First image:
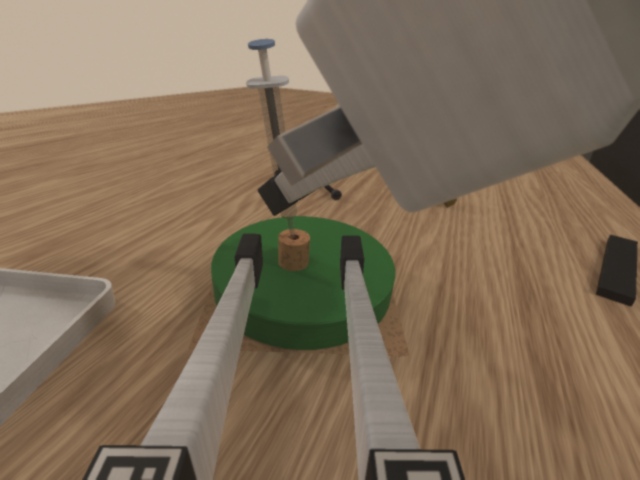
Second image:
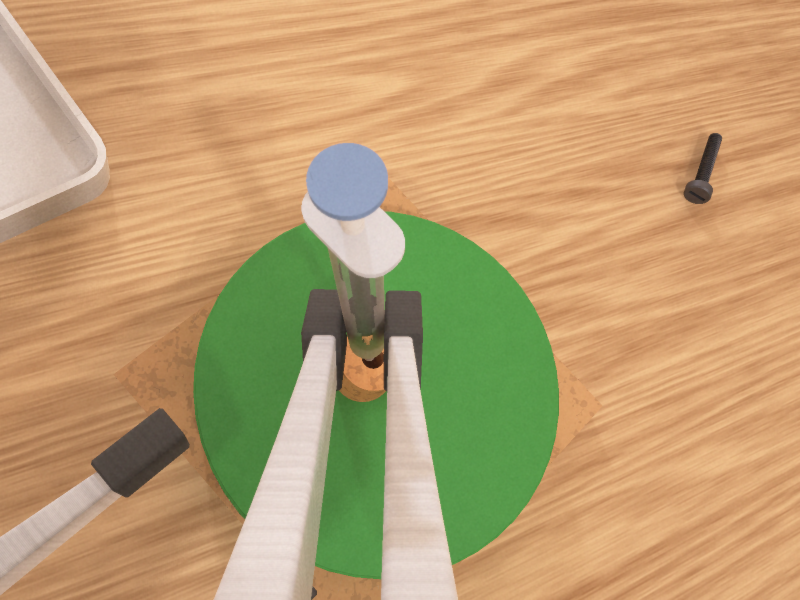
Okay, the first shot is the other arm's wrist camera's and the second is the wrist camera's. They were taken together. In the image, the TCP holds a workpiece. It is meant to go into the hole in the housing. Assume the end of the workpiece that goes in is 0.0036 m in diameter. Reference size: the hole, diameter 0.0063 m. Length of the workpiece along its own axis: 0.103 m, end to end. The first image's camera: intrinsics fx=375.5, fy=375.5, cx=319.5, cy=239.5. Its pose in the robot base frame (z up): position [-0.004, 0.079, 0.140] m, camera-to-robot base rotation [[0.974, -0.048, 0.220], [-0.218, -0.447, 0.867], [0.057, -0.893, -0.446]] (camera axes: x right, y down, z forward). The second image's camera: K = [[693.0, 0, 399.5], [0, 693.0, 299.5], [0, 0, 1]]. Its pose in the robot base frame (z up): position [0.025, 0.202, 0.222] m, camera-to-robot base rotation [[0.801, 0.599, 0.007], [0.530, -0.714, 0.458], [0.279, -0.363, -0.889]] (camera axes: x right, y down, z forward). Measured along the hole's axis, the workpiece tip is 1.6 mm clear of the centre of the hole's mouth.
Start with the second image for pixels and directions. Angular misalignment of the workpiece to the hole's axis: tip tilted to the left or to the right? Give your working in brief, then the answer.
Tip at [369, 356]
50 mm back along its center line: [362, 300]
If it were straight, that would be at [410, 300]
The difference has a component of 47.4 px to the left
At about 4.71 px/mm, that's 47.4 / 4.71 = 10.1 mm
Its rear end leans asin(10.1 / 50) = 12° that way, so its tip points to the right
Answer: Right
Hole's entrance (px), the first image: [294, 237]
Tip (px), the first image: [292, 235]
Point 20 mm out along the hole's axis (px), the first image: [294, 206]
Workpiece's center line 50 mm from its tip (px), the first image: [280, 158]
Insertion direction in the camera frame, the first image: [-0.06, 0.85, 0.53]
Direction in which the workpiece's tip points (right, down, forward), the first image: [0.08, 0.76, 0.65]
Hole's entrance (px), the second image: [372, 357]
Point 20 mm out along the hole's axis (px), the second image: [387, 339]
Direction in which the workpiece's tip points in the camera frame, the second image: [-0.01, 0.31, 0.95]
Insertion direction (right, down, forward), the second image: [-0.21, 0.31, 0.93]
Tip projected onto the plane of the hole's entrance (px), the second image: [368, 357]
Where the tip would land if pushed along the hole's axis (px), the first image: [292, 237]
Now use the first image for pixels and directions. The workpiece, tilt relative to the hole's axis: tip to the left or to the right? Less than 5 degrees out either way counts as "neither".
Right
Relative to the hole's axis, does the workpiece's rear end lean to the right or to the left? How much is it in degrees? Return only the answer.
Left, 8 degrees
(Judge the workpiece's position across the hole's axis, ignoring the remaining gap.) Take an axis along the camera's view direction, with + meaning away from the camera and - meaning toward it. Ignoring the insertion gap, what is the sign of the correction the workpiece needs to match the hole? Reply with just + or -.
+
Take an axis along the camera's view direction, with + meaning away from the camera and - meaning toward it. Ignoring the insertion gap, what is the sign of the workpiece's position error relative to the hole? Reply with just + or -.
-
